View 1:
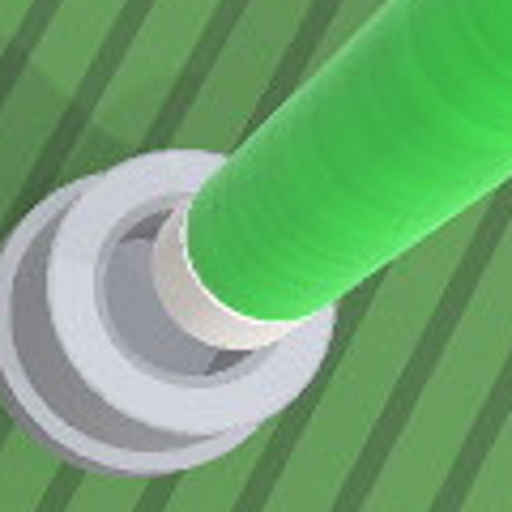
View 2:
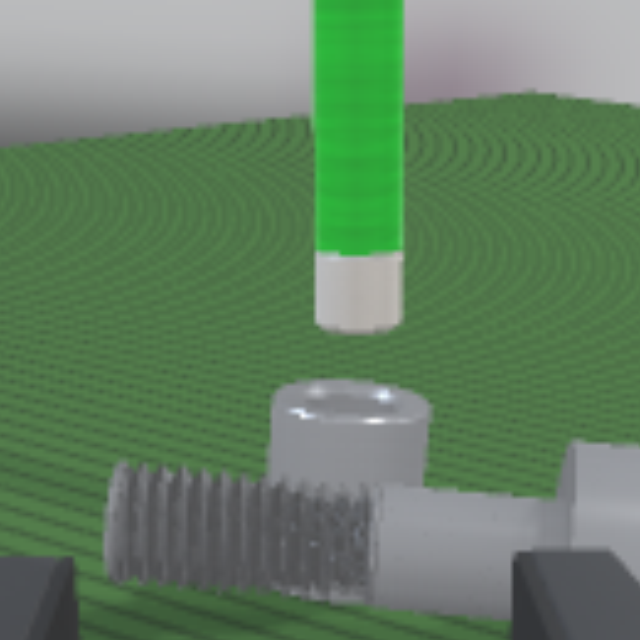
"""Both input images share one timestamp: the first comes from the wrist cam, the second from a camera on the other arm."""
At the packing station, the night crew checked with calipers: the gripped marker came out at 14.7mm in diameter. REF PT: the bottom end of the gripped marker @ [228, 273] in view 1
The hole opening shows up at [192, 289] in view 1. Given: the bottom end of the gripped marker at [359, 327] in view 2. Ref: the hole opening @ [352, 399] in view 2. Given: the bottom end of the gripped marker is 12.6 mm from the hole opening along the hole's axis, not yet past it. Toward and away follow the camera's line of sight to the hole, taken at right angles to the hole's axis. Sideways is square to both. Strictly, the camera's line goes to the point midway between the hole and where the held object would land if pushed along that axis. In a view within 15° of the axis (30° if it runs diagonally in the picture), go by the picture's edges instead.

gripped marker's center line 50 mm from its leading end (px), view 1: [407, 124]
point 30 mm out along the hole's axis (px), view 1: [272, 243]
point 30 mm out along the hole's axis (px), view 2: [366, 223]
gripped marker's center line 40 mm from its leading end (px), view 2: [358, 77]
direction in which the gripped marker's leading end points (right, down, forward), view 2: [0.02, 0.91, 0.41]
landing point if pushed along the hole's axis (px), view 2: [353, 399]
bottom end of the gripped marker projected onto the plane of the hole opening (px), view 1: [197, 291]
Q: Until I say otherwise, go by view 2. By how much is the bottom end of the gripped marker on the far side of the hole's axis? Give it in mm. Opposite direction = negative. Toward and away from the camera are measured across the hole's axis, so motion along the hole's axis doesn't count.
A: 0.5
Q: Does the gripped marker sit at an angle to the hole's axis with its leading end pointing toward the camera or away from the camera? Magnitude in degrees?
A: toward, 2 degrees
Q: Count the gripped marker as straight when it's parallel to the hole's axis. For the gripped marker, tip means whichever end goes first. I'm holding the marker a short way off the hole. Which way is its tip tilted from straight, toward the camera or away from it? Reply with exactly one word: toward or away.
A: toward
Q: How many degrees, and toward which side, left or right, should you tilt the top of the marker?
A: 5 degrees, right
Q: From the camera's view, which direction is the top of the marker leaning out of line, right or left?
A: Left
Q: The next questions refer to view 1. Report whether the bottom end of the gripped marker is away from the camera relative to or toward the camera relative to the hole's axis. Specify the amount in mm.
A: away, 0.3 mm
